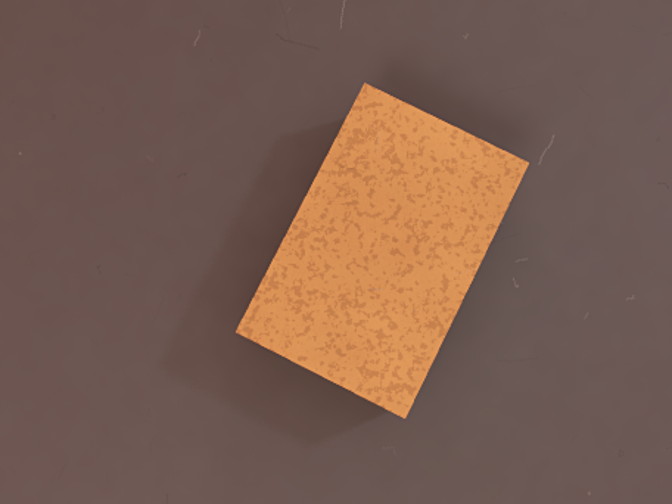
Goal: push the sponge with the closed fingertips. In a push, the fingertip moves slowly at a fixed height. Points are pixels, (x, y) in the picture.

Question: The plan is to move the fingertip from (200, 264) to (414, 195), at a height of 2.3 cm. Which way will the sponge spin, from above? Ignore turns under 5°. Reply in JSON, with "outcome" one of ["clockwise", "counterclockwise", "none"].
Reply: {"outcome": "clockwise"}
